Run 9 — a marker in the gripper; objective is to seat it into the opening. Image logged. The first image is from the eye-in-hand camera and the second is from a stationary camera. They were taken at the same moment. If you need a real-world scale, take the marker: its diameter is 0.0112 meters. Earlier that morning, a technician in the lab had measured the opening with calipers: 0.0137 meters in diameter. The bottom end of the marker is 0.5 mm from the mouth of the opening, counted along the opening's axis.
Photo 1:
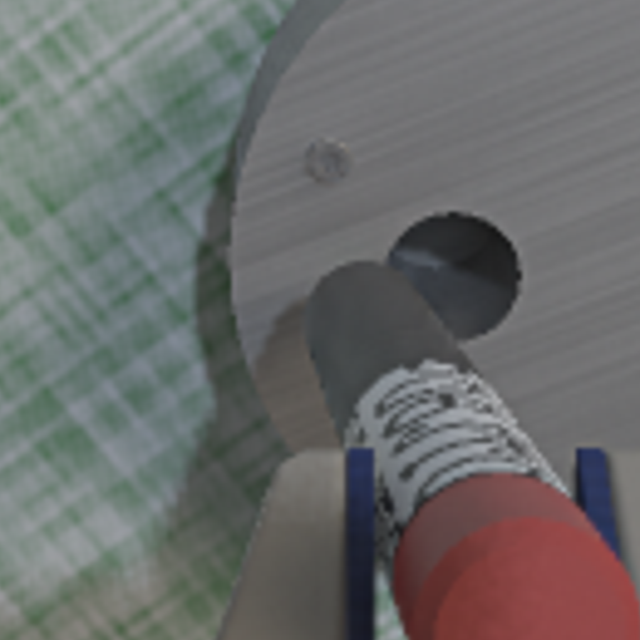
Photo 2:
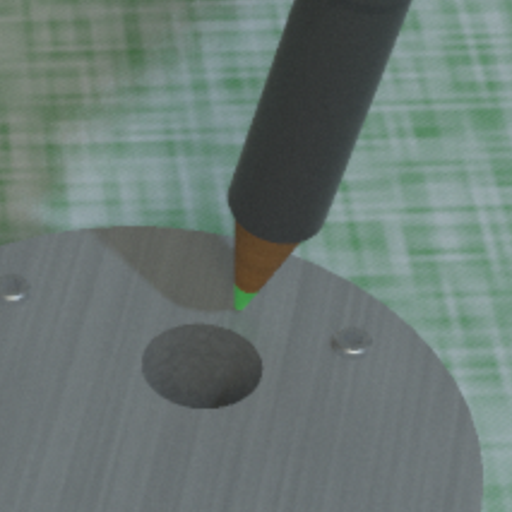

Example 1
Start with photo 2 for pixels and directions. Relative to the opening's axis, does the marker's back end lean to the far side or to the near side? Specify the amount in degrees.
Near side, 7.8°

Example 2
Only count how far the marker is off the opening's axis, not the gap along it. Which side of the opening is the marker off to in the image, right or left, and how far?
Right, 3.6 mm

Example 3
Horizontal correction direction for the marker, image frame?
left

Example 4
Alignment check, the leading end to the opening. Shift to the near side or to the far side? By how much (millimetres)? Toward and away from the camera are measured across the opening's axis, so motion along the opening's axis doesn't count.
Near side, 9.7 mm

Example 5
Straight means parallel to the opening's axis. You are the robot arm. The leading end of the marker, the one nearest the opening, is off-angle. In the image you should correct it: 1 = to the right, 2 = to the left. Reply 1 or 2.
1
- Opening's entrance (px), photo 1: [452, 278]
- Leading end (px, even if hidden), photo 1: [348, 292]
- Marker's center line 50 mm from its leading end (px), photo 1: [398, 388]
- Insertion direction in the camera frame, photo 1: [-0.03, -0.24, 0.97]
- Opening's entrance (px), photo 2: [201, 365]
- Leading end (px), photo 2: [239, 306]
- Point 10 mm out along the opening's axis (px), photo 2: [207, 301]
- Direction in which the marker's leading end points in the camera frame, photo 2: [-0.16, 0.58, 0.80]
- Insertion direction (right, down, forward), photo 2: [-0.01, 0.71, 0.71]
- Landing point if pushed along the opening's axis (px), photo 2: [238, 309]
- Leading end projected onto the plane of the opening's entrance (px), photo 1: [348, 290]
